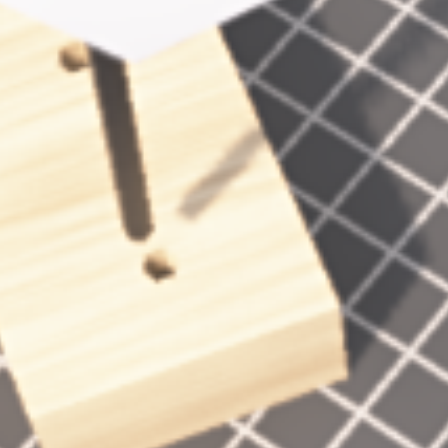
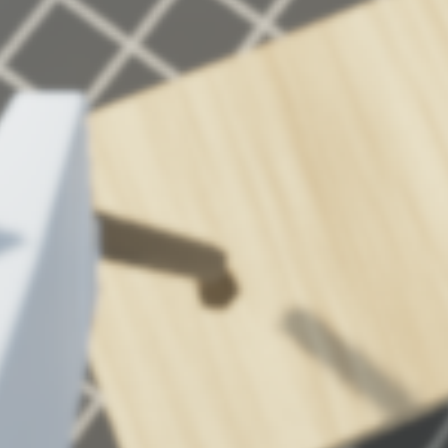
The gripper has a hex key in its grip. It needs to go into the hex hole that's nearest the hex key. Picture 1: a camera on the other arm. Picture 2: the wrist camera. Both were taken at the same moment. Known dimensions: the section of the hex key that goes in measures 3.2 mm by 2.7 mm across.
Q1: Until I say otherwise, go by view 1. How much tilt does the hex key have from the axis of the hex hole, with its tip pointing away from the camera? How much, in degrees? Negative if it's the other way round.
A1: +10

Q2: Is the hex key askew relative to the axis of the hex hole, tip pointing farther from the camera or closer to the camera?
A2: farther
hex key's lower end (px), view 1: (138, 229)
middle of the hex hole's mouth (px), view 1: (160, 265)
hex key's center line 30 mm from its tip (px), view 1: (110, 79)
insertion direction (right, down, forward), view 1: [0.02, 0.34, 0.94]
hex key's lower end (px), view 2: (211, 263)
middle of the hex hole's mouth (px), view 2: (217, 289)
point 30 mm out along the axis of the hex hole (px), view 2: (185, 233)
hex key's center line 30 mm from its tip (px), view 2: (102, 236)
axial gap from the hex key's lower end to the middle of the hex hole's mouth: 6 mm
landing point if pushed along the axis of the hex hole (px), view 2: (217, 273)
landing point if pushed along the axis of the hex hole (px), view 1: (148, 265)

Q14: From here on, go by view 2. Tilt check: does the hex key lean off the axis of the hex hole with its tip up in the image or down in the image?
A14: up

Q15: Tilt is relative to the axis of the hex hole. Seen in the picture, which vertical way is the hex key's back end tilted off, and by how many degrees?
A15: Down, 4°
